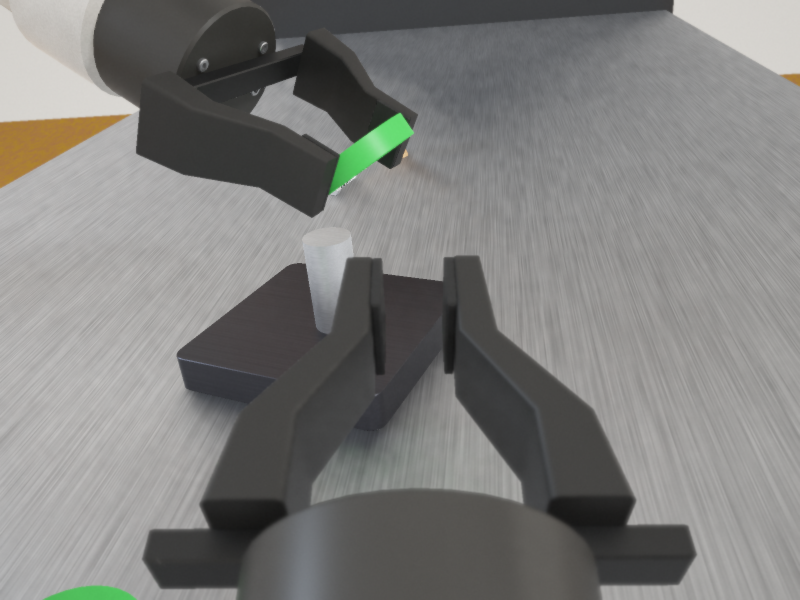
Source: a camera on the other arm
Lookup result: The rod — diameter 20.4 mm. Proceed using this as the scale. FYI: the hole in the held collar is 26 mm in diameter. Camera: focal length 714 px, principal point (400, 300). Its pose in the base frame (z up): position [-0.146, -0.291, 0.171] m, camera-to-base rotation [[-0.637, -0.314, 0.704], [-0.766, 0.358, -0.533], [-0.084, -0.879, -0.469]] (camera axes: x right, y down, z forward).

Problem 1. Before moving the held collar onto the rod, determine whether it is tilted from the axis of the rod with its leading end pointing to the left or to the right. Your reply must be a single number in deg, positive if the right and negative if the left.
28.7
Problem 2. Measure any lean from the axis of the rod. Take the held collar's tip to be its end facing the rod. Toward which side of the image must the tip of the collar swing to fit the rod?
Left
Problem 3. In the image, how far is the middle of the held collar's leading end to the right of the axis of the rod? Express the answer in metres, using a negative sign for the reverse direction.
0.017
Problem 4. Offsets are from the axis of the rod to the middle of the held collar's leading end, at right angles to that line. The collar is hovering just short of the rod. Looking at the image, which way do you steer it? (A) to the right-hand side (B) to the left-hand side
B
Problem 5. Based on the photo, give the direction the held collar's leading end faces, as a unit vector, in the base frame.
[-0.50, -0.25, -0.83]
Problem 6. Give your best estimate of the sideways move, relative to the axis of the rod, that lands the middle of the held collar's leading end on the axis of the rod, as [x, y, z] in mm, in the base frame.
[28.5, 2.2, 0.0]
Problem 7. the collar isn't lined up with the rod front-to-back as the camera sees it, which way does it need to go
back, away from the camera
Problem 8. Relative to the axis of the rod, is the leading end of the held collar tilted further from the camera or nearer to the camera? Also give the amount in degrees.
Nearer, 18.7°
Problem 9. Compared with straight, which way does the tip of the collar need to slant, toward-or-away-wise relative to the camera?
Away from the camera
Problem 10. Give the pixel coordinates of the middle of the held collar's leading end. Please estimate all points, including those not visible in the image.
(362, 170)
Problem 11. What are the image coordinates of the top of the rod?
(326, 236)
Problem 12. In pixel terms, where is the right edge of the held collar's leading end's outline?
(413, 133)
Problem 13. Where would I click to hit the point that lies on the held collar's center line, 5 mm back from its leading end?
(354, 159)
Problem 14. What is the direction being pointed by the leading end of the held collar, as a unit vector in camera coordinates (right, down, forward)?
[0.58, 0.80, 0.17]
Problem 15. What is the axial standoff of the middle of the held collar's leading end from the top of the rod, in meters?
0.033 m
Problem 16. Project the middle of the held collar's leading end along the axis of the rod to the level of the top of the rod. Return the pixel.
(372, 253)
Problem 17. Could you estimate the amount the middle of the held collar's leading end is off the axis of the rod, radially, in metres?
0.029 m
